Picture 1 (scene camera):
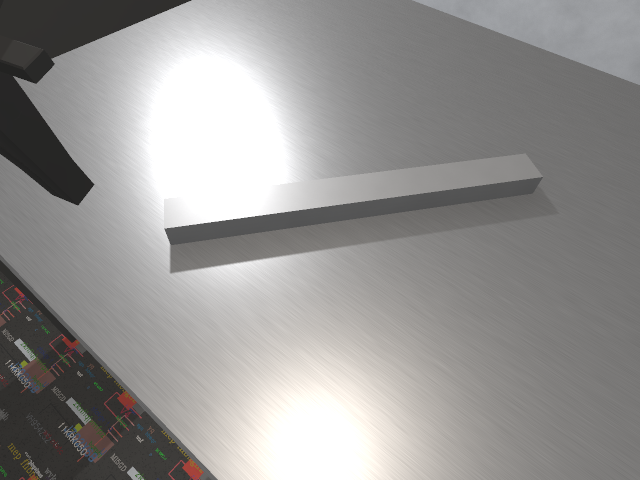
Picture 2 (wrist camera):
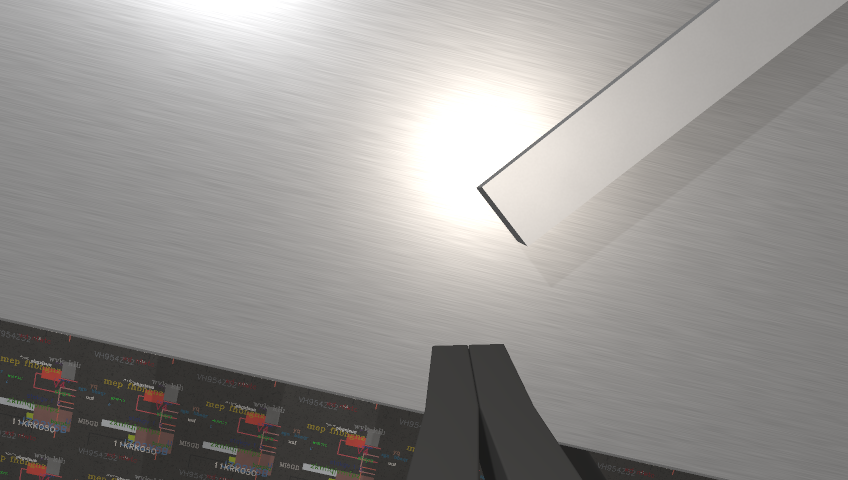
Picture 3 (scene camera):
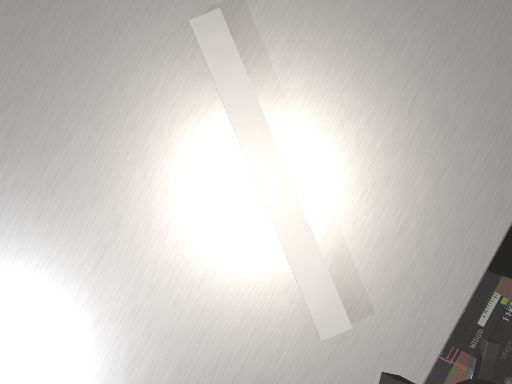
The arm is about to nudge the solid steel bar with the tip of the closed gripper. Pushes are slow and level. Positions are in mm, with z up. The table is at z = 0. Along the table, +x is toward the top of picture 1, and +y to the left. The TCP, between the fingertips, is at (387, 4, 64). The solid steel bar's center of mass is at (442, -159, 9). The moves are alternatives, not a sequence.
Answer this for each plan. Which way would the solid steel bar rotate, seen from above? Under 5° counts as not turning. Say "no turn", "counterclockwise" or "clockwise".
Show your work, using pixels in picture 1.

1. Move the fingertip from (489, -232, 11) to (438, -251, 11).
Center of mass: (361, 195)
Path: (449, 152) to (488, 200)
Looking along the push, its line passes 85 mm left of the center of mass.
Pushing on the left turns it clockwise.
Answer: clockwise

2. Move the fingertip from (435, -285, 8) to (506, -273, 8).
Center of mass: (361, 195)
Path: (534, 208) to (494, 144)
Looking along the push, its line passes 123 mm right of the center of mass.
Pushing on the right turns it counterclockwise.
Answer: counterclockwise

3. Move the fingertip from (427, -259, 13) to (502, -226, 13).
Center of mass: (361, 195)
Path: (504, 211) to (440, 140)
Looking along the push, its line passes 86 mm right of the center of mass.
Pushing on the right turns it counterclockwise.
Answer: counterclockwise
